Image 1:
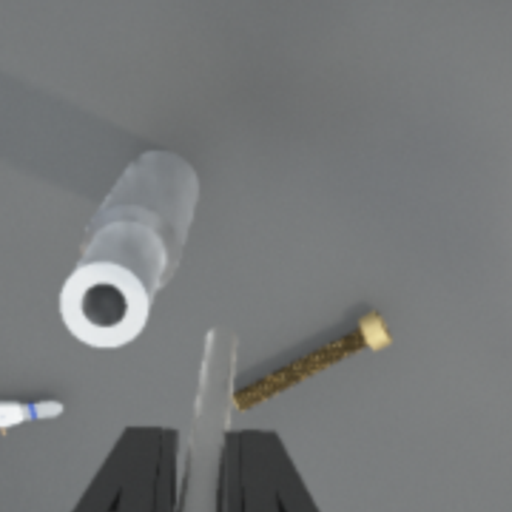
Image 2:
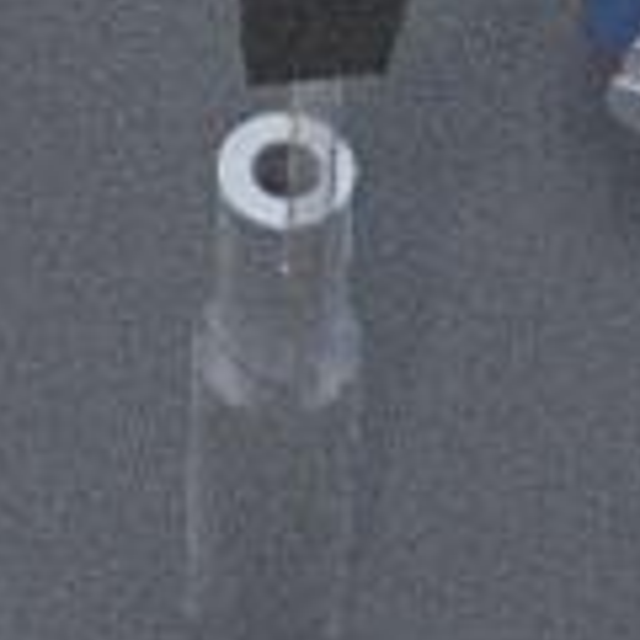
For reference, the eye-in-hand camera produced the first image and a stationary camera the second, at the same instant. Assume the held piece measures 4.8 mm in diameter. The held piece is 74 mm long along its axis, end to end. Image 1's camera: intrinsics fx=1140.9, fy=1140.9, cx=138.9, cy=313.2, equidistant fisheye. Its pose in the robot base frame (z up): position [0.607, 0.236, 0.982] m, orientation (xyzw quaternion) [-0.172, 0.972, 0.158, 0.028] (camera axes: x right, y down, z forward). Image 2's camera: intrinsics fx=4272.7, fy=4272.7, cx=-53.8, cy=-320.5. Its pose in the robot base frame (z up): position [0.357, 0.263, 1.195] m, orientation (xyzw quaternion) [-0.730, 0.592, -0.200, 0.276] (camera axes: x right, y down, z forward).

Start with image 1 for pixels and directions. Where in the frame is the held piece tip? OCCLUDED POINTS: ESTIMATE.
(221, 339)
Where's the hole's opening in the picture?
(104, 305)
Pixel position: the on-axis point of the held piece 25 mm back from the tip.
(214, 399)
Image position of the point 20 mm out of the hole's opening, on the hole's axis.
(85, 344)
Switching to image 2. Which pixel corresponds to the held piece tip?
(306, 270)
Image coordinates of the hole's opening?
(285, 169)
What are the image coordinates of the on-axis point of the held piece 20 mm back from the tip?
(312, 163)
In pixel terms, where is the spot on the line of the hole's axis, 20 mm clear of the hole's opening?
(290, 64)
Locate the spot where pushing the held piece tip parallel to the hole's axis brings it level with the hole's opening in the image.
(303, 328)
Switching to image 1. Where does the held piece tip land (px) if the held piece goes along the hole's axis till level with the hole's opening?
(224, 317)
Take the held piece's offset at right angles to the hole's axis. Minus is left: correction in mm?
-19.7 mm
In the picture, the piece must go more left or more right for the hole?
More left
